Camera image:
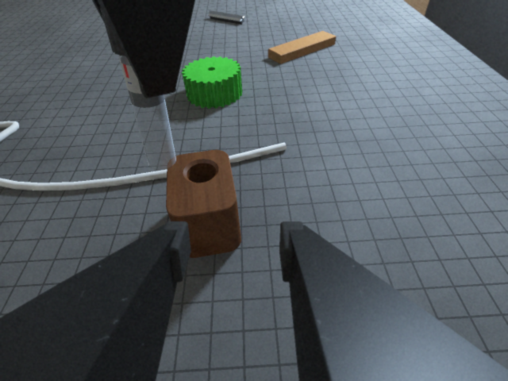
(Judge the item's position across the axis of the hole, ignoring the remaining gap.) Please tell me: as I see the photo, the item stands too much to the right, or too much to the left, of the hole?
Too much to the left

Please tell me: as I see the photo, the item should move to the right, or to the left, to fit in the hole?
To the right

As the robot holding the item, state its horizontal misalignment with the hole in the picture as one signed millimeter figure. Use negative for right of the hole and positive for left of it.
+17.2 mm

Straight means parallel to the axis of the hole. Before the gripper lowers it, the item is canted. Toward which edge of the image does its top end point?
Right

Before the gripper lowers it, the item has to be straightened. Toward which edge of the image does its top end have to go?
Left

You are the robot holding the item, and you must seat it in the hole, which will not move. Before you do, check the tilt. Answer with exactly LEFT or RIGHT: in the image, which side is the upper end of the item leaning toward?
RIGHT
